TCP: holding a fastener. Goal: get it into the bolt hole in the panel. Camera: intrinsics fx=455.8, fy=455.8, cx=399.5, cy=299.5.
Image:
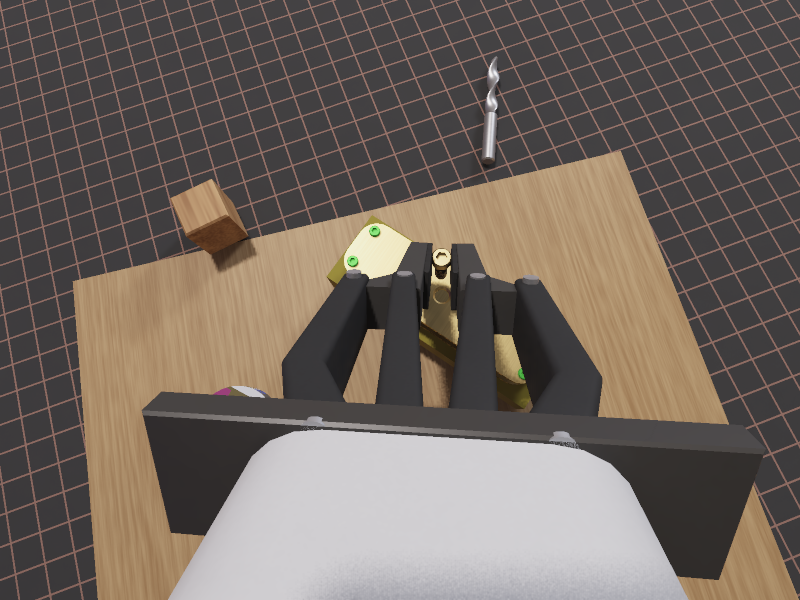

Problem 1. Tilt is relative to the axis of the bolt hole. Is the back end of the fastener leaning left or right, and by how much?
Left, 3°
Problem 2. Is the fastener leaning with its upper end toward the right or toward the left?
Its upper end is leaning toward the left.
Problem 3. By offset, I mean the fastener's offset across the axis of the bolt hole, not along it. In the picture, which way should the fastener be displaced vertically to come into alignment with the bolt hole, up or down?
Down
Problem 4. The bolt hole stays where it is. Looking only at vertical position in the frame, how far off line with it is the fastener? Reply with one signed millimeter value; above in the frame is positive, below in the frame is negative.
+6.5 mm
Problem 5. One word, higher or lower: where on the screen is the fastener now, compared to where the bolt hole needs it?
higher
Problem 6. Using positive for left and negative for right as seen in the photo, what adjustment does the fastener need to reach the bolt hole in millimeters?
-1.0 mm
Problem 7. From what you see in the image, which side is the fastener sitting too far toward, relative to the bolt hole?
The left
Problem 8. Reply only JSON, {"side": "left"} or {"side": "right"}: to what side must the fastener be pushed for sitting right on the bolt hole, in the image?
{"side": "right"}
